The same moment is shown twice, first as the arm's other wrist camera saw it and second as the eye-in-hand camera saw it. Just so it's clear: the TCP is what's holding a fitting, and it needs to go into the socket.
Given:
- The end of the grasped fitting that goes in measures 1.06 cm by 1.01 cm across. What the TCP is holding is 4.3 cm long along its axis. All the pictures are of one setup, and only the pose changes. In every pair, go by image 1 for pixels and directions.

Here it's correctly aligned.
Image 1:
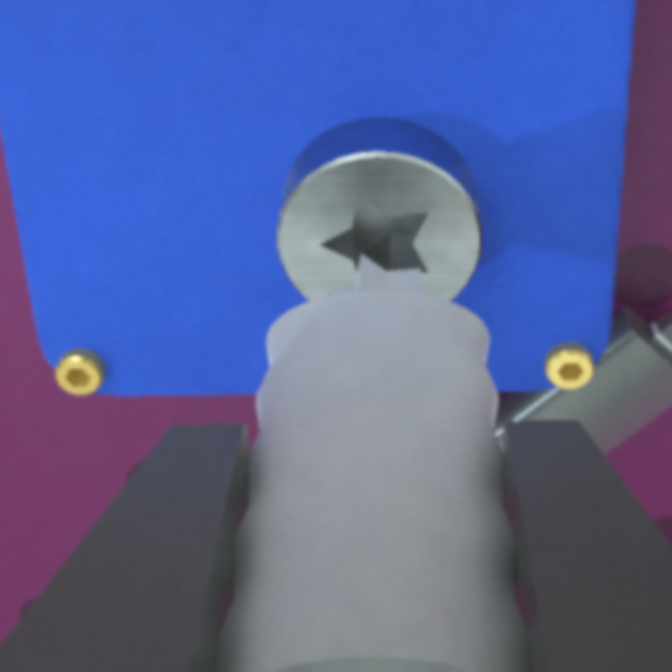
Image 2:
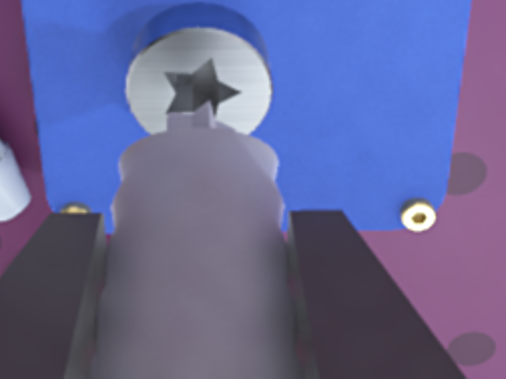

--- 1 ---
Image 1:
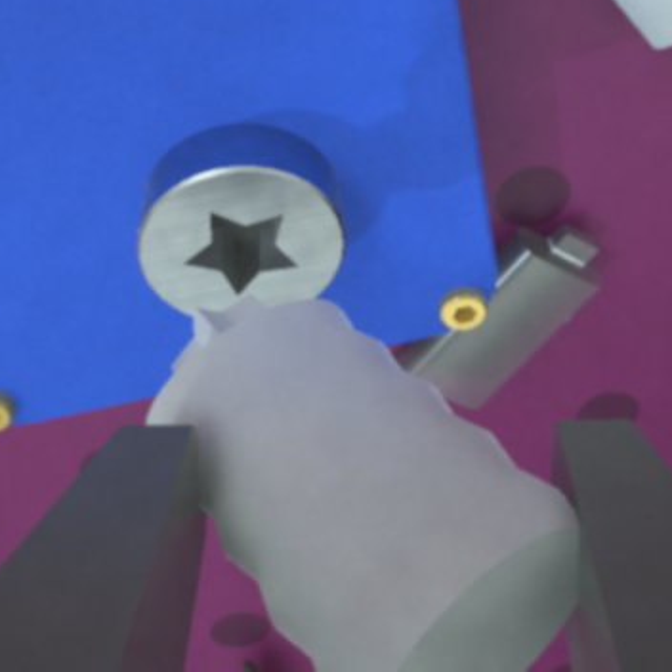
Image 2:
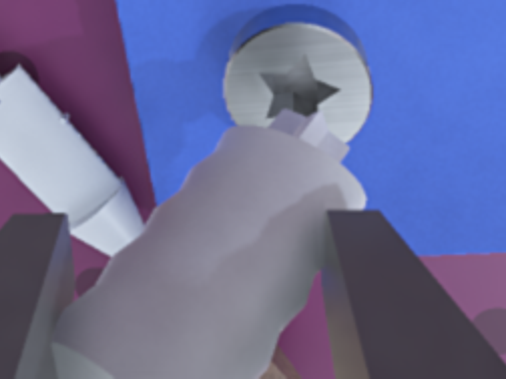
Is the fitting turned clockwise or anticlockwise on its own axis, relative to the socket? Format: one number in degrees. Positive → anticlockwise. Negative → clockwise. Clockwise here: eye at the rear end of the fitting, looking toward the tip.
-4

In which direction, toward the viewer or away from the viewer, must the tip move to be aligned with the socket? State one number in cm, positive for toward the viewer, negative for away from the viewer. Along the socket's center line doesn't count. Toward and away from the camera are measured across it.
+0.06
